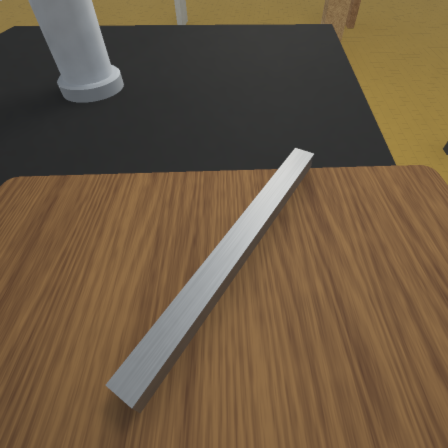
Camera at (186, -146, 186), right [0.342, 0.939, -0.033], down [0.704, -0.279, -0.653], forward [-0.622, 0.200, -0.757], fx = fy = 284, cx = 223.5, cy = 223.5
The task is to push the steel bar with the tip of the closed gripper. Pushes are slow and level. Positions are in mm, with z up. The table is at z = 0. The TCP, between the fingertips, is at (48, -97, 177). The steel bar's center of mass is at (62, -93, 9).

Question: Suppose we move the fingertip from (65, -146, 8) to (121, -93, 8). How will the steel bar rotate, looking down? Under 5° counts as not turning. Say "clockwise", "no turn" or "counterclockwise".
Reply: counterclockwise
